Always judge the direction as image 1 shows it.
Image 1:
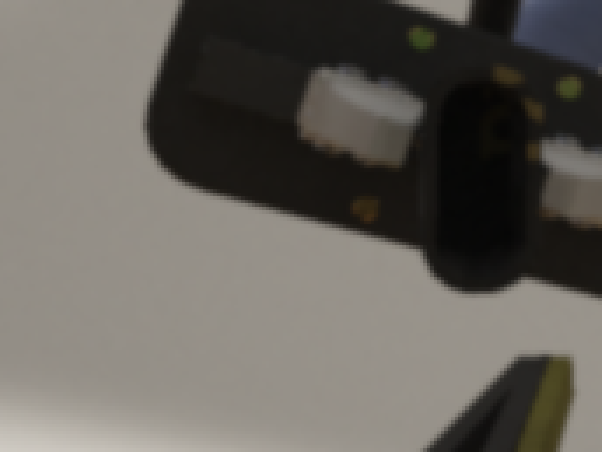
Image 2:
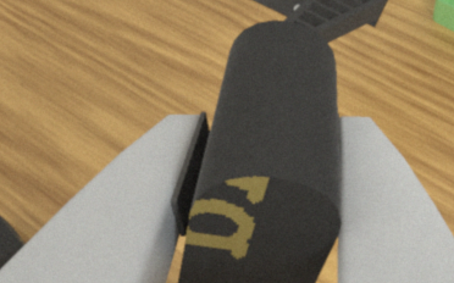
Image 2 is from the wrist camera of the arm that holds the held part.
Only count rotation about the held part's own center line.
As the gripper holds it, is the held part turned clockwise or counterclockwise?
Counterclockwise
